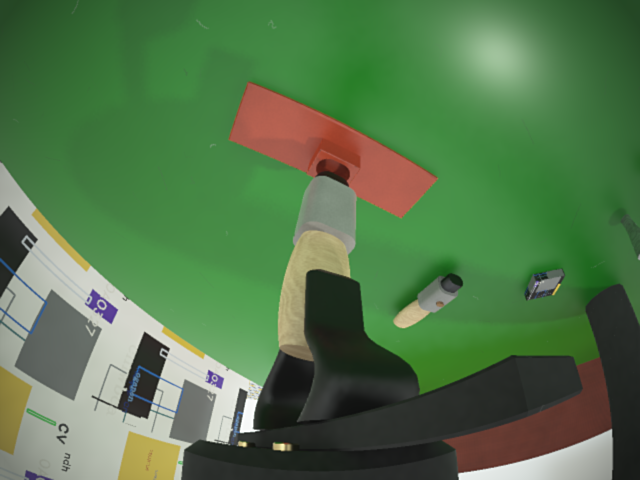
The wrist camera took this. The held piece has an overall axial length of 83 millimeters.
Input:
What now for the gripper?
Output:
It's lined up and straight, so slide it straight in.

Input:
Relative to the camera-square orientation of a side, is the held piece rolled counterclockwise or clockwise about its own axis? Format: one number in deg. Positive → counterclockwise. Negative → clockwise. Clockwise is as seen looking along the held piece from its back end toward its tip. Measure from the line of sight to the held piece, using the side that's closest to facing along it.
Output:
-22

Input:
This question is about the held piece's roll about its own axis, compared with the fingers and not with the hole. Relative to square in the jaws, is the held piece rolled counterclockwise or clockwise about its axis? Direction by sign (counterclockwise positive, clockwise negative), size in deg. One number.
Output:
-1

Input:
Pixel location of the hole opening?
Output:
[333, 171]

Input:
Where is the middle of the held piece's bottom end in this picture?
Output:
[331, 183]

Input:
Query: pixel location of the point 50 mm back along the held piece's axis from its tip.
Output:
[320, 265]

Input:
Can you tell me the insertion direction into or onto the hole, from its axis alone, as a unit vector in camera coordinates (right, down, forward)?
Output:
[0.10, -0.72, 0.68]

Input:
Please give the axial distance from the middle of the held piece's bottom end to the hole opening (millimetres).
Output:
10.4 mm

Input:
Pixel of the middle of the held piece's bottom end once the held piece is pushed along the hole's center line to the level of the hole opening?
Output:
[333, 171]

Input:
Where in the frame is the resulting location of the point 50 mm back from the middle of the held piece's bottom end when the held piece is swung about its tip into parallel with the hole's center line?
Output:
[321, 265]
